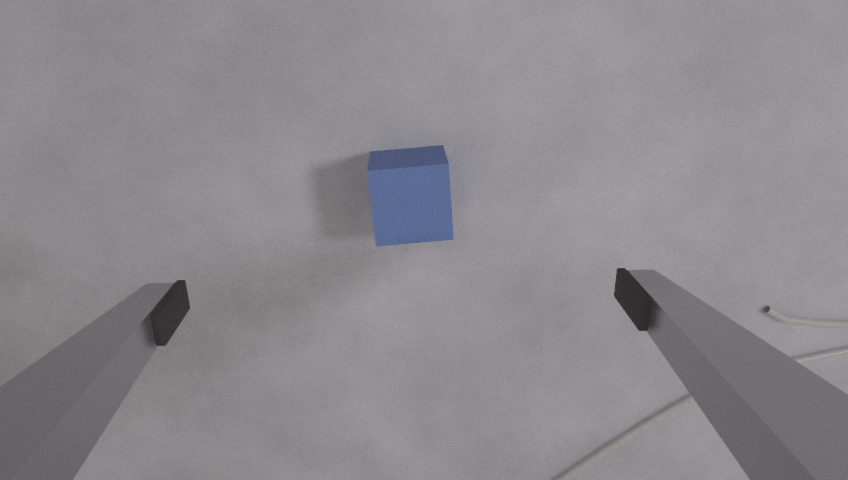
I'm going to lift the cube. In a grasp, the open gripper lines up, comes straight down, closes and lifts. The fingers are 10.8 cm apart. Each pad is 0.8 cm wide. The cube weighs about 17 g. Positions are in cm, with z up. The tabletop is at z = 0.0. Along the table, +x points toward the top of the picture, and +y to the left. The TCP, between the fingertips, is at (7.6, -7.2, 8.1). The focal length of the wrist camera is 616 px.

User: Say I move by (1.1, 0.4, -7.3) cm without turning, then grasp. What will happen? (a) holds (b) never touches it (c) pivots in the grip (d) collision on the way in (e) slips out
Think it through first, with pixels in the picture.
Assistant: Open fingertips: (238, 171) and (541, 164)
Their height above the table: 0.8 cm
Way in: clear.
The fingers overlap it by 1.9 cm from their tips.
Width at the pads: 2.7 cm
Once gripped, the pads press on it head-on.
Weight: about 17 g
Center of mass: (410, 194), 0.8 cm horizontally from the middle of where it's gripped
The pads can hold that.
Answer: a

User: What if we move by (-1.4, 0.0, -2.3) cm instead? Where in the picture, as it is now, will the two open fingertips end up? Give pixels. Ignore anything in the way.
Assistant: (219, 300) and (584, 290)

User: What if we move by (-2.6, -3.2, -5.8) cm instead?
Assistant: (340, 282) and (640, 274)
